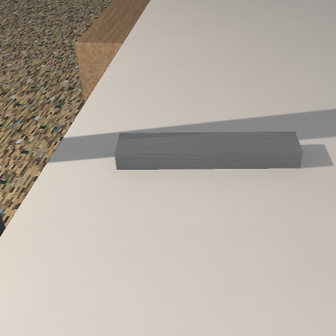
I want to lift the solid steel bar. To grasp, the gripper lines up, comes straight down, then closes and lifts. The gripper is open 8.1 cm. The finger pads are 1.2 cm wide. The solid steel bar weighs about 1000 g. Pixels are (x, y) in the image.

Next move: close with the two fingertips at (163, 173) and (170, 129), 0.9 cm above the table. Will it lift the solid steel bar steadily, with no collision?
No
